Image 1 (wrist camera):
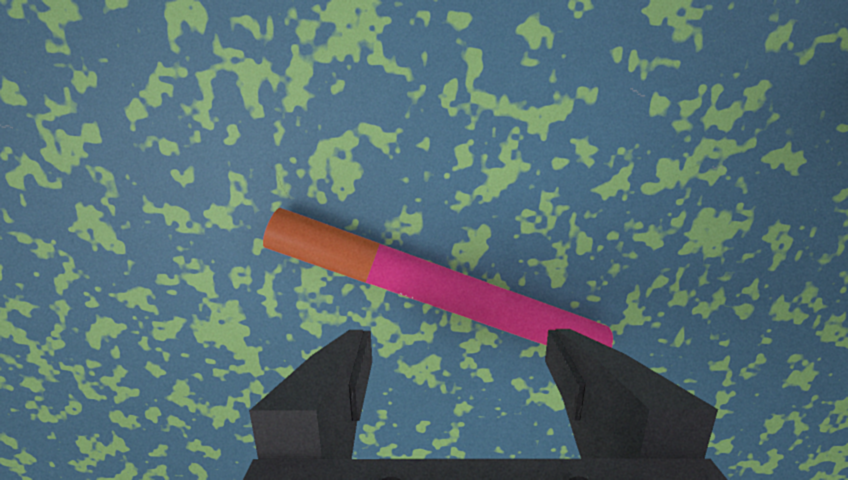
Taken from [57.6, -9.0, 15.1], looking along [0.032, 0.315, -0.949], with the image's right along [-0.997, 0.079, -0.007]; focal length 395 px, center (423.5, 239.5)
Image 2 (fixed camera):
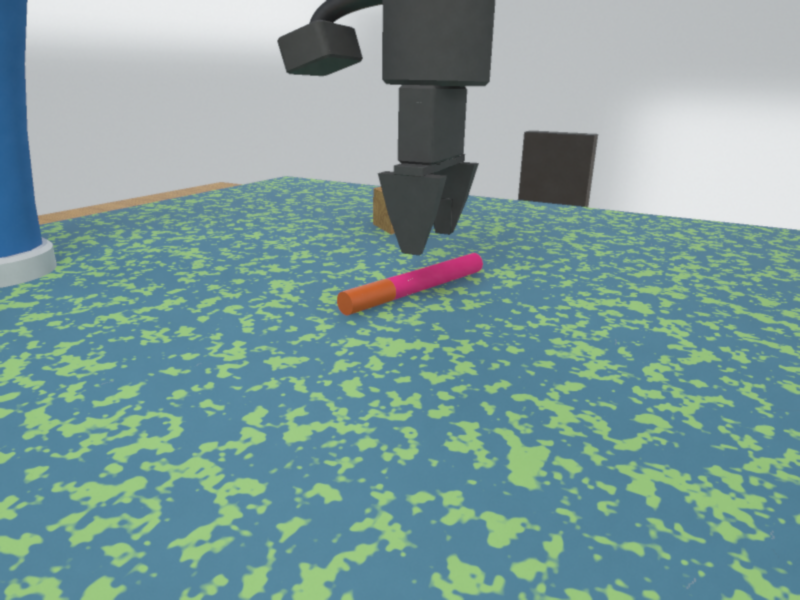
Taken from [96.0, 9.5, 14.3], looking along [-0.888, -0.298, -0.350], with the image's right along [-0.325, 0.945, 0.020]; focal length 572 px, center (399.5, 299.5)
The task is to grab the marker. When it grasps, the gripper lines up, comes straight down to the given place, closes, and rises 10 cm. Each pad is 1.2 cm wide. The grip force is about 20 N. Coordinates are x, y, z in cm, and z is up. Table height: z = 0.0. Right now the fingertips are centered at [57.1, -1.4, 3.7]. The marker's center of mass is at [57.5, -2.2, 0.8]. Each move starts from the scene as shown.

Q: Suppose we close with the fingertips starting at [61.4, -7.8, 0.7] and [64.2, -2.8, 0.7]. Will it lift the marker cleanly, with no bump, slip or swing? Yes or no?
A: Yes

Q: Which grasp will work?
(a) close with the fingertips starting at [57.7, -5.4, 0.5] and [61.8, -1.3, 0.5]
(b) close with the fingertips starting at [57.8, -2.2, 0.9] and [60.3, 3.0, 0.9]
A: (a)

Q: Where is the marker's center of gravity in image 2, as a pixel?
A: [416, 280]

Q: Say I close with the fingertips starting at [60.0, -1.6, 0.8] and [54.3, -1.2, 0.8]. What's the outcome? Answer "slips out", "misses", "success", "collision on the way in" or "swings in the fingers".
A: collision on the way in

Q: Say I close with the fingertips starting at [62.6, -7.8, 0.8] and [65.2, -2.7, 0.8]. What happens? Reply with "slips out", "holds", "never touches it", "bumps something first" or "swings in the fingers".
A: holds

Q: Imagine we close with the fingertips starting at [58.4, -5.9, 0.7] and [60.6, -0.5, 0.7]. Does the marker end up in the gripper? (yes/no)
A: yes

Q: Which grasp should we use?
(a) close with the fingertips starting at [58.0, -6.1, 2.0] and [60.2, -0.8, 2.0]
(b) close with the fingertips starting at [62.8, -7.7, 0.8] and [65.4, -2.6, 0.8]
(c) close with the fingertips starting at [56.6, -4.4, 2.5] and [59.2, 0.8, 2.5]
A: (b)

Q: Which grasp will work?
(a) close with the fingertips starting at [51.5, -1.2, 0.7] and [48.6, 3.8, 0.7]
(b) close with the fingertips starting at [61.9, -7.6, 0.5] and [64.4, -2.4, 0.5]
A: (b)
